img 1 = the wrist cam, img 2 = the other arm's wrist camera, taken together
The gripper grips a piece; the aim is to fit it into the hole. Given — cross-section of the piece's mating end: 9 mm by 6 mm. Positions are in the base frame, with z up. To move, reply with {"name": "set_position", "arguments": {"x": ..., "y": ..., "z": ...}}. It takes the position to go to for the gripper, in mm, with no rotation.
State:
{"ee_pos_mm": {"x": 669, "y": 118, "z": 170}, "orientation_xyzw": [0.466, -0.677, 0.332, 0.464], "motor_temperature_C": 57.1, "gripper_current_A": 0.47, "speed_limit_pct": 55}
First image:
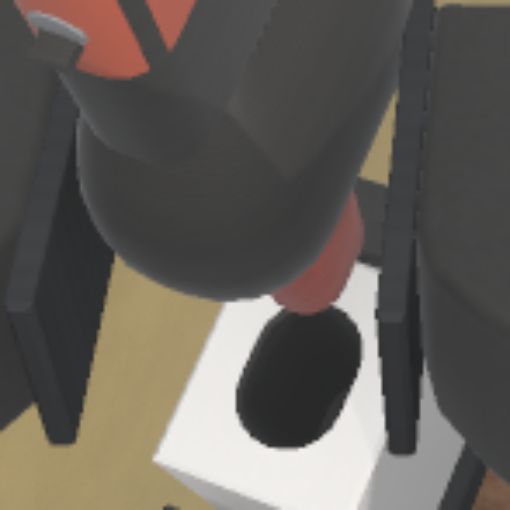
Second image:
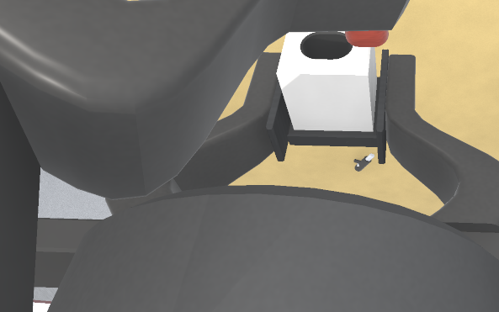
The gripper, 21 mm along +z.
{"name": "set_position", "arguments": {"x": 669, "y": 118, "z": 191}}
